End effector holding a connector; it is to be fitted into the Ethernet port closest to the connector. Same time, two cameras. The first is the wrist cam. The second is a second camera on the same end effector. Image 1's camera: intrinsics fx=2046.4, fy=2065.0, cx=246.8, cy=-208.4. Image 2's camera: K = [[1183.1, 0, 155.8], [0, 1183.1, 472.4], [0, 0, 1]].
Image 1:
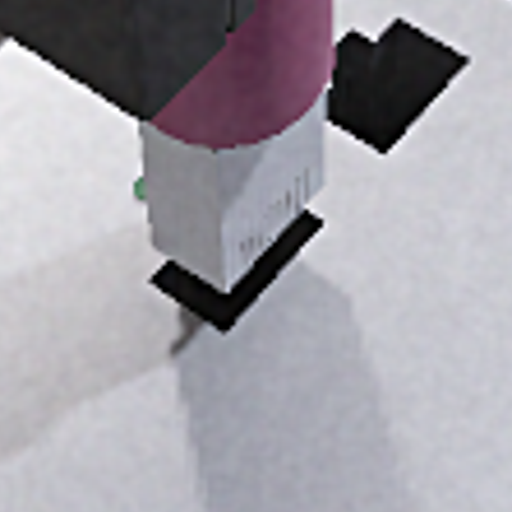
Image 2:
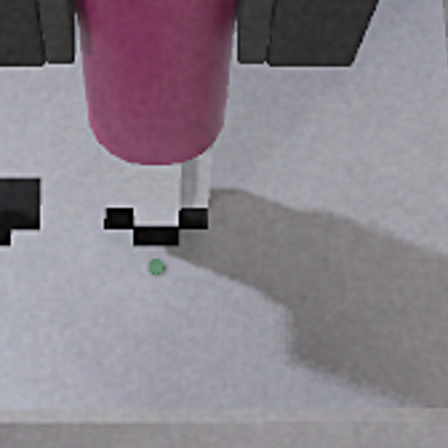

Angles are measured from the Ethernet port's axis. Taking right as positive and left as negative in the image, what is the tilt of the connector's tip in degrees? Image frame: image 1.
4°
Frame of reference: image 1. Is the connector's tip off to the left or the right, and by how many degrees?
The right, 4°
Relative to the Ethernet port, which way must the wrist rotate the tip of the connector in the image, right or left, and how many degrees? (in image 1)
Left, 4 degrees
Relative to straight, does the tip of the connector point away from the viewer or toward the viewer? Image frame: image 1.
toward
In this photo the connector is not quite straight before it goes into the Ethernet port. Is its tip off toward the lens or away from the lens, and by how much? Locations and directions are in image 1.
Toward the lens, 2°
